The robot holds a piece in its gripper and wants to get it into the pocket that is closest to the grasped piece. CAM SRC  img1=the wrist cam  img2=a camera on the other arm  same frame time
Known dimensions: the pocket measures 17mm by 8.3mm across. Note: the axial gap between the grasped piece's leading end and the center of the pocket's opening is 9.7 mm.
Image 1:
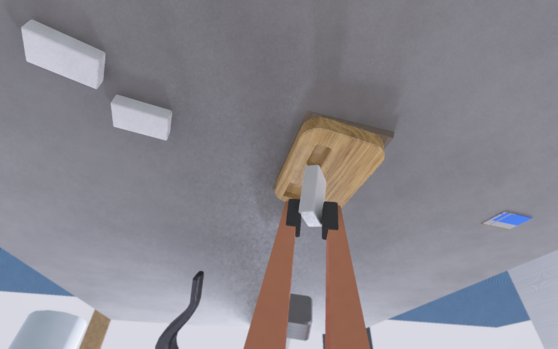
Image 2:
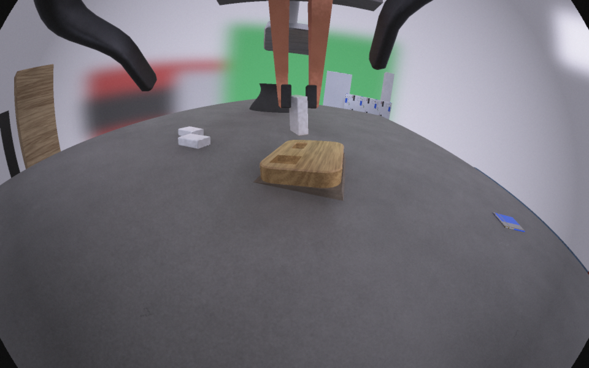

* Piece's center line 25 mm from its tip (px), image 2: (297, 96)
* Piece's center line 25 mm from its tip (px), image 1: (310, 218)
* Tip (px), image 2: (298, 132)
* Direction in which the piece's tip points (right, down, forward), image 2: [0.04, 0.86, 0.51]
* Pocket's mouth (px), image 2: (299, 145)
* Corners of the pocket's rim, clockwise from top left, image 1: (316, 144), (332, 149), (319, 169), (305, 165)
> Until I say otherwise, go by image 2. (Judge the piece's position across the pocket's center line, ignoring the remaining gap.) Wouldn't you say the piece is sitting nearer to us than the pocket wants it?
Yes
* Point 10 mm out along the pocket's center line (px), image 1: (317, 172)
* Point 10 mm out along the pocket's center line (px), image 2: (299, 131)
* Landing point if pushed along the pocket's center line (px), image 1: (317, 160)
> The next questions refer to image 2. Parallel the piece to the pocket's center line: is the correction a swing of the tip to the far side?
No
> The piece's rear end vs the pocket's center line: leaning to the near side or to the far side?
Near side
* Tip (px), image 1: (316, 174)
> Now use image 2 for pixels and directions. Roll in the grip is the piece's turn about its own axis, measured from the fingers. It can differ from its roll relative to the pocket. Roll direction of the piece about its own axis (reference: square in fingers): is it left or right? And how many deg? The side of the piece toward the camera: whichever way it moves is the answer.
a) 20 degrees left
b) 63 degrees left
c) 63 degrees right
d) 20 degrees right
d
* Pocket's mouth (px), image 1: (318, 157)
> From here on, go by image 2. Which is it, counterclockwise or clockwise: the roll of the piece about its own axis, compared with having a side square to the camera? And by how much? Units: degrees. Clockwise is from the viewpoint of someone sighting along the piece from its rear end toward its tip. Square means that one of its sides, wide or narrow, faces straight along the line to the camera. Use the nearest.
Counterclockwise, 23 degrees
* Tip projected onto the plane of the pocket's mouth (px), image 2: (299, 145)
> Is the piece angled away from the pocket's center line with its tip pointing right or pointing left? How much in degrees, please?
Right, 2 degrees
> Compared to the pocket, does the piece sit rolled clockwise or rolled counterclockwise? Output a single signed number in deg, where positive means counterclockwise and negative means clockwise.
37
